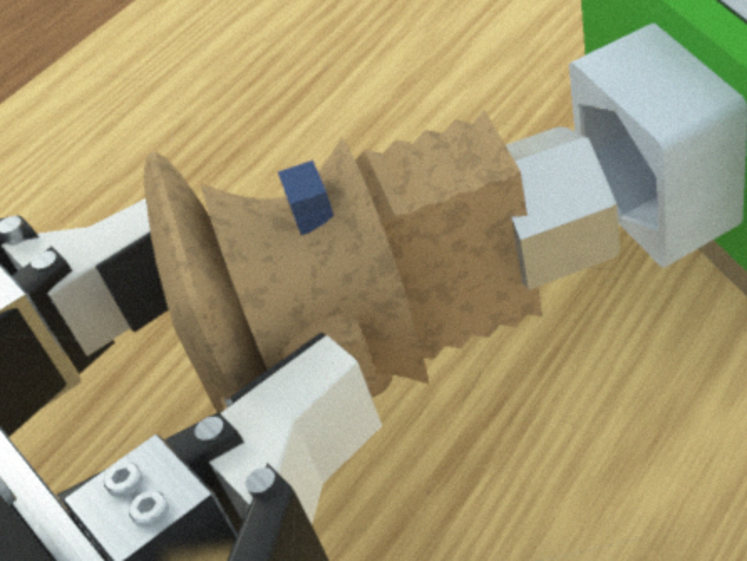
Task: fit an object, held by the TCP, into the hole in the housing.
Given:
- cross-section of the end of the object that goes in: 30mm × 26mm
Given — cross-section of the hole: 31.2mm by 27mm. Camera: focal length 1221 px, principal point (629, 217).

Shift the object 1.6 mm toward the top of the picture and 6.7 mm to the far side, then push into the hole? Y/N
No. Tilt the object's back end 8 degrees toward the bottom of the picture and 7 degrees to the near side, pivoting on its tip. Then make that move, and push it straight in.
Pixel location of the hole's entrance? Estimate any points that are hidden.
(618, 166)
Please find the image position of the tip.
(593, 188)
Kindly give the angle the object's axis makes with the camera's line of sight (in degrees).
76 degrees
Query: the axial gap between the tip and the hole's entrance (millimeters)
10.0 mm
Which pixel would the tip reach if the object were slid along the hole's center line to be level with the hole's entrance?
(632, 168)
